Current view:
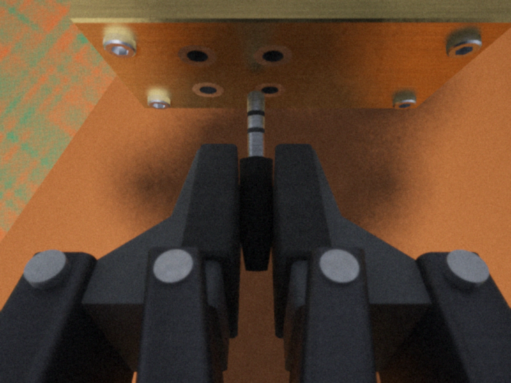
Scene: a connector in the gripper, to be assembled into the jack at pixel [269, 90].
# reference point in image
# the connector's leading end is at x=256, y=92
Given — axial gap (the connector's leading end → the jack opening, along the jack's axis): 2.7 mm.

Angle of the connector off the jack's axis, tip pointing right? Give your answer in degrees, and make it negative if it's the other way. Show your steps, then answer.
Tip at x=256, y=92
30 mm back along its center line: x=256, y=239
If it were straight, that would be at x=256, y=239
The difference has a component of 0.2 px right
At about 5.11 px/mm, that's 0.2 / 5.11 = 0.0 mm
Its tail end leans asin(0.0 / 30) = 0° that way
=> 0
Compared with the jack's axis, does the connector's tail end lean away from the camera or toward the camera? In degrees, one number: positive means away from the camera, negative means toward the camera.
+3
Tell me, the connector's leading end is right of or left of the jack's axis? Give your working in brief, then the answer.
Tip at x=256, y=92, jack at x=269, y=90
Gap along the axis ≈ 2.7 mm
Pushed straight in, it lands at x=256, y=80
Its miss has a component of 13.8 px left
Scale that way ≈ 4.69 px/mm
Offset = 13.8 / 4.69 = 2.9 mm
=> Left
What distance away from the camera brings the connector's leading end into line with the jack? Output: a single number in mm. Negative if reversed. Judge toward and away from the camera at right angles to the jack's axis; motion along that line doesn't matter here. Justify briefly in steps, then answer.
Tip at x=256, y=92, jack at x=269, y=90
Gap along the axis ≈ 2.7 mm
Pushed straight in, it lands at x=256, y=80
Its miss has a component of 9.5 px toward the camera
Scale that way ≈ 2.17 px/mm
Offset = 9.5 / 2.17 = 4.4 mm
=> +4.4
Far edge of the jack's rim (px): x=269, y=93
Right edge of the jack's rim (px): x=278, y=90
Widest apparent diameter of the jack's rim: 17 px
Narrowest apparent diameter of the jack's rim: 8 px
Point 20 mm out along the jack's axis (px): x=270, y=179
